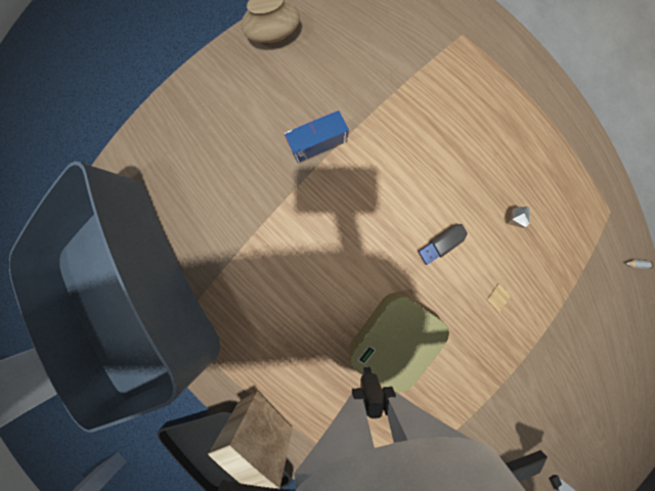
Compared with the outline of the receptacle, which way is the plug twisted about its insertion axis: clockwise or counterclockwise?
It's twisted counterclockwise.

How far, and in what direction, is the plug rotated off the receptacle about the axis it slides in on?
34.3 degrees counterclockwise

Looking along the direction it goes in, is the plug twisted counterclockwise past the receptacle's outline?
Yes.

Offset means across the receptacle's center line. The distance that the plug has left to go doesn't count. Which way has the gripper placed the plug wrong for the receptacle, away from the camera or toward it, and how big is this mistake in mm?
Away from the camera, 3.0 mm.

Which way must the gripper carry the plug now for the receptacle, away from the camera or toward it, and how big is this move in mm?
Toward the camera, 3.0 mm.

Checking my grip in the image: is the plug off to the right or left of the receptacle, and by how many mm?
Left, 3.5 mm
